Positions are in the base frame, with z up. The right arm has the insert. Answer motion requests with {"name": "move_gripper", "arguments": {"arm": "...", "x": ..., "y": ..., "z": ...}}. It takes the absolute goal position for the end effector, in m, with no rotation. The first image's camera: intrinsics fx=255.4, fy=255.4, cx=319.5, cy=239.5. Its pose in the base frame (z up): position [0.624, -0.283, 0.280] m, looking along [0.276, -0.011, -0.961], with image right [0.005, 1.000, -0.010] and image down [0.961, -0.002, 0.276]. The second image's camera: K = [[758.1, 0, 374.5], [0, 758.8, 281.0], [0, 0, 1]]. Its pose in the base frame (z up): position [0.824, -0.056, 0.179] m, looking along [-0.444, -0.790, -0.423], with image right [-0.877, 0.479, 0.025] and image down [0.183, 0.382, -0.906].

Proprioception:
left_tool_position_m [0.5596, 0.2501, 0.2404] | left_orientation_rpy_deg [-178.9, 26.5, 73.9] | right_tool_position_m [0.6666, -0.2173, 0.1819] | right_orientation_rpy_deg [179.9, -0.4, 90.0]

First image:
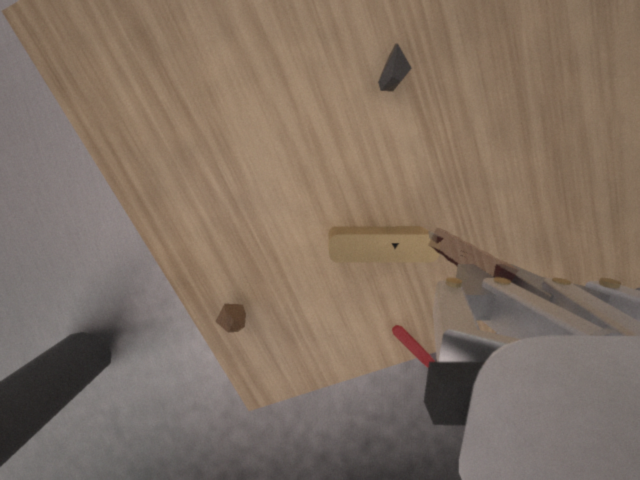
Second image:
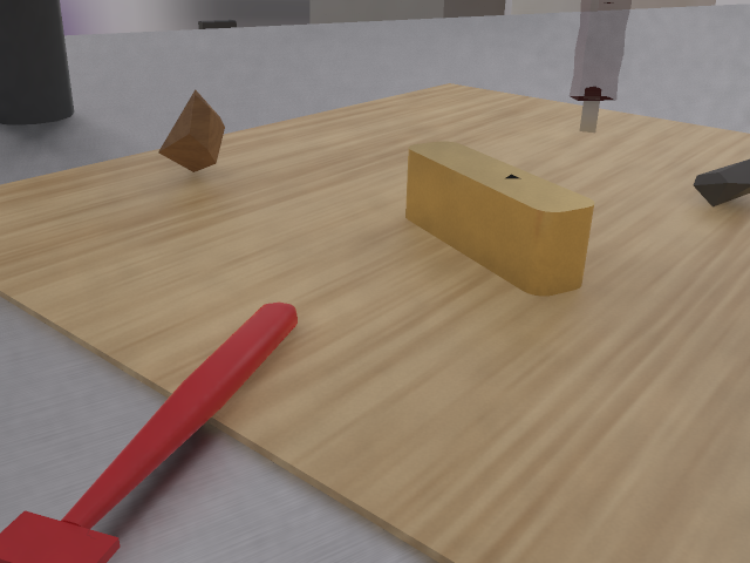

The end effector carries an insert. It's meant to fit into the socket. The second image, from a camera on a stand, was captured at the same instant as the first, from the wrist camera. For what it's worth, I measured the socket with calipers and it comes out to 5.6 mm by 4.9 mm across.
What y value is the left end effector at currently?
0.2501

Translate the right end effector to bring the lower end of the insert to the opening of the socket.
{"name": "move_gripper", "arguments": {"arm": "right", "x": 0.6791, "y": -0.2336, "z": 0.1650}}

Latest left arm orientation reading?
[-178.9, 26.5, 73.9]
